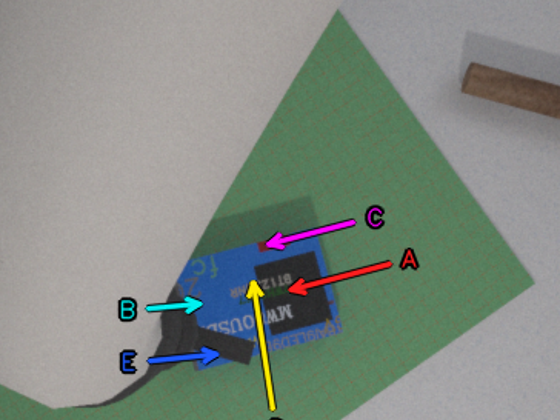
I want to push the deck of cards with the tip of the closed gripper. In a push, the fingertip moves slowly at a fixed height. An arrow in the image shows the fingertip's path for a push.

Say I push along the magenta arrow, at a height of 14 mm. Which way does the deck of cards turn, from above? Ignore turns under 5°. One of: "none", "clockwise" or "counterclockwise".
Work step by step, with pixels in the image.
The push goes from (353, 222) to (269, 244).
In the image, it goes mostly left.
The center of mass is at (255, 298).
The push's line passes above the center of mass.
Pushing left, above the center of mass, turns it counterclockwise.
Answer: counterclockwise
